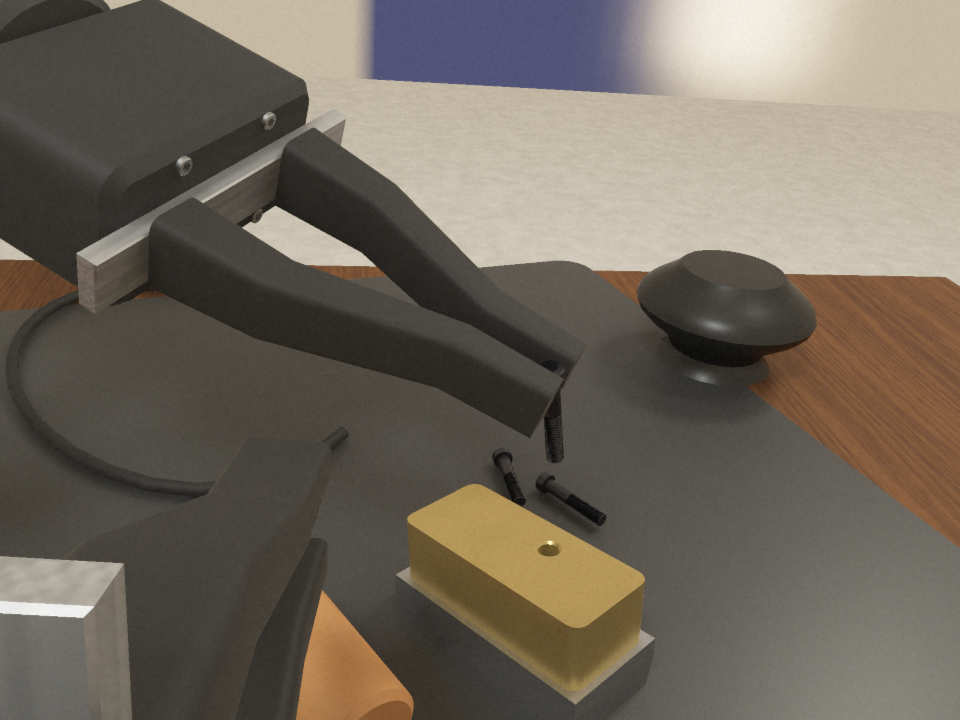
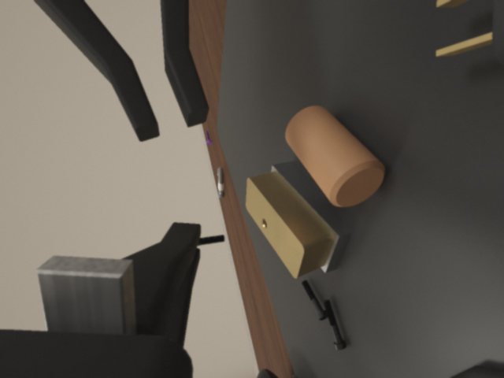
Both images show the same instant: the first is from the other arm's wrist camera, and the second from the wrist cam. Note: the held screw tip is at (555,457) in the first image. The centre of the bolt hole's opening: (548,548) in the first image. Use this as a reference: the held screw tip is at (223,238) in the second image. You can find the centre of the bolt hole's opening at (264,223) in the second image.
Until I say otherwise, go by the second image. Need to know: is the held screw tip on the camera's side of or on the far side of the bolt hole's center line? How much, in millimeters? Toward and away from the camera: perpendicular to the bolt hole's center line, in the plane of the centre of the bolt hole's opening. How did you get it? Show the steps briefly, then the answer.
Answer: The second image: leading end at (223,238), bolt hole at (264,223)
The first image: leading end at (555,457), bolt hole at (548,548)
Let g be the gap along the axis, d the offset away from the second image's camera, and s the offset downward in the second image
s ≈ 0.6 mm
In the second image it looks 27.8 mm out along the axis: 0.92 g + 0.38 d = 27.8
In the first image it looks 0.9 mm across the axis (right is positive): 0.98 d - 0.19 s = 0.9
Solving: g = 29.8 mm, d = 1.0 mm
=> 1.0 mm to the far side
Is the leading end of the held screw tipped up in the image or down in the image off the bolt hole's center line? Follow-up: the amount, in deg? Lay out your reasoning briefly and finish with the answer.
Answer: Leading end at (223,238)
10 mm back along its center line: (208,240)
If it were straight, that would be at (208,243)
The difference has a component of 2.8 px up in the image
At about 1.61 px/mm, that's 2.8 / 1.61 = 1.7 mm
Its back end leans asin(1.7 / 10) = 10° that way, so its leading end points down in the image
=> 10° down
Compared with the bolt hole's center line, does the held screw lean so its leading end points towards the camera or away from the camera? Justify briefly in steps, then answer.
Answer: If it were straight, the held screw would be seen about 76° from end-on
It's seen about 70° from end-on
Its back end leans 76 - 70 = 6° towards the camera, so its leading end points away from the camera
=> Away
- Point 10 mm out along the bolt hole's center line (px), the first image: (549,519)
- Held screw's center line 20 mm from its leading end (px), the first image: (551,399)
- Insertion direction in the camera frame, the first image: [0.01, 0.92, 0.40]
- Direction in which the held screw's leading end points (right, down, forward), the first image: [0.10, 0.83, 0.55]
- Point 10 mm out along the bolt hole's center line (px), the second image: (251,227)
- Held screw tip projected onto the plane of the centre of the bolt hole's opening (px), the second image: (264,224)
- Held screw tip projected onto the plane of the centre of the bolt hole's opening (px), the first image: (551,547)
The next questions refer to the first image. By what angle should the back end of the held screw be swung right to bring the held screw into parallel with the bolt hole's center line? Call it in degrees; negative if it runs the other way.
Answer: 4
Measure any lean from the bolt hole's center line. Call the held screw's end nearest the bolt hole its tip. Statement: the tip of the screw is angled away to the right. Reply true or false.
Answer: true
